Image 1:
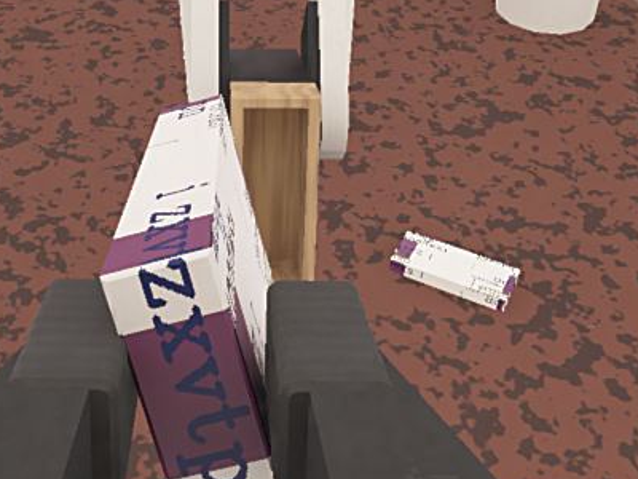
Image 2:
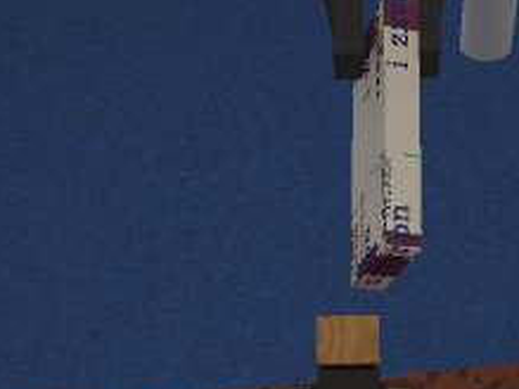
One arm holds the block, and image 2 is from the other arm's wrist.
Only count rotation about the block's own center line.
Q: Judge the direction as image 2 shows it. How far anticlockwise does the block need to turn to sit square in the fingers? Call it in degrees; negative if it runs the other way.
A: 16
